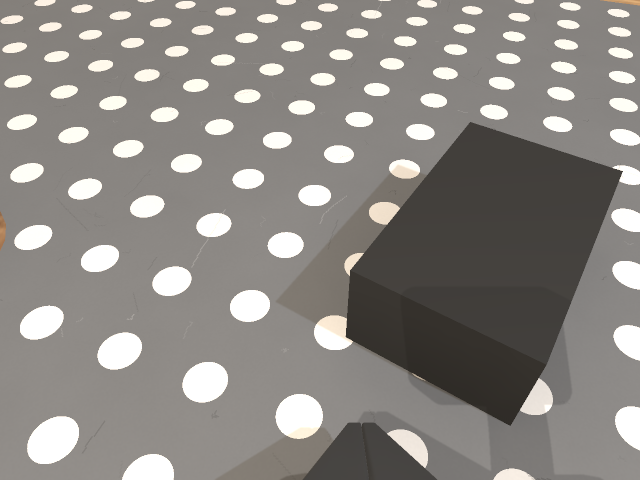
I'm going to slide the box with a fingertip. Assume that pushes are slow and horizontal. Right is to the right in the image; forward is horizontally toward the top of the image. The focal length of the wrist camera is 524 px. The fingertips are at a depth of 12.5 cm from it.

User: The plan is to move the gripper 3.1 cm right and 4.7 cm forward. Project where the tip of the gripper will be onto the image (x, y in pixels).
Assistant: (453, 292)

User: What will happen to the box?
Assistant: It slides along with almost no turn.

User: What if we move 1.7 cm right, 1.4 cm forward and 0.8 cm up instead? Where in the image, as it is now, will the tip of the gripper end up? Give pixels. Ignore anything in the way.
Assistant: (427, 375)

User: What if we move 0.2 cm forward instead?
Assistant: (360, 437)
